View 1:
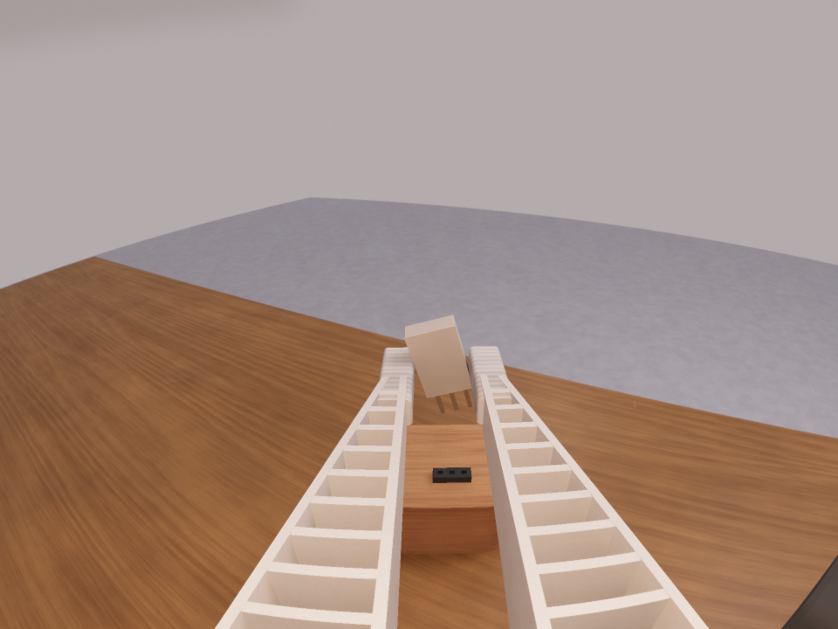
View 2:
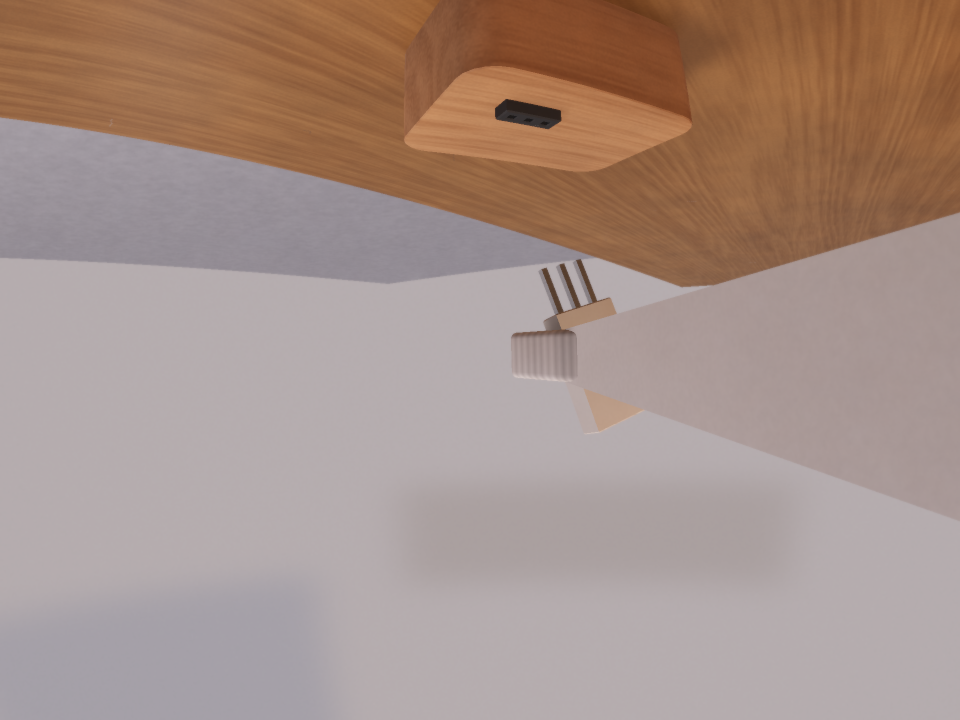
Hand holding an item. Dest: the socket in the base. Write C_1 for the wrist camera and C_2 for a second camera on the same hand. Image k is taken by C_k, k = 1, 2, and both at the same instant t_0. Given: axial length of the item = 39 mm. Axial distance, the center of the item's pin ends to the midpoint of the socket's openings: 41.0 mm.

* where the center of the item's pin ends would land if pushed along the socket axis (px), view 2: (550, 104)
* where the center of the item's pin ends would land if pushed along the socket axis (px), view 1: (454, 490)
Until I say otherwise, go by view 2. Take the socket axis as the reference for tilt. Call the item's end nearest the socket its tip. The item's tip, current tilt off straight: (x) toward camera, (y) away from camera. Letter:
y
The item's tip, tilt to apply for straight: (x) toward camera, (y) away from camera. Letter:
x
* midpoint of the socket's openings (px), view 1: (452, 471)
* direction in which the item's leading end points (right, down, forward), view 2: [-0.34, -0.94, 0.06]
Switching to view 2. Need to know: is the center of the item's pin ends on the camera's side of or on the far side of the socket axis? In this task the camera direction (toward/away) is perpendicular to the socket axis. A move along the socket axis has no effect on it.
camera's side
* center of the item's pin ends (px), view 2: (559, 264)
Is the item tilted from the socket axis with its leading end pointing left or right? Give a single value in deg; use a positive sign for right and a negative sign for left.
-19
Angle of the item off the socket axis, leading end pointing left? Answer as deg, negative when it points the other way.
+19
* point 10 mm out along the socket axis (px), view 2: (530, 155)
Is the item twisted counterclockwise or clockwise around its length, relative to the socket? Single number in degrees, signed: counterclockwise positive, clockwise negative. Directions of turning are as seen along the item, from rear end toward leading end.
+1
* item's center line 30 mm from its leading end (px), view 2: (605, 386)
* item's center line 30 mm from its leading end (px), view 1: (435, 346)
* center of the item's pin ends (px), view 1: (456, 408)
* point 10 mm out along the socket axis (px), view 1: (452, 454)
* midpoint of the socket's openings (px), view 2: (528, 120)
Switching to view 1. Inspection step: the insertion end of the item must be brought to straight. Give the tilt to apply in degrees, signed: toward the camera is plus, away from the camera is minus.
13°
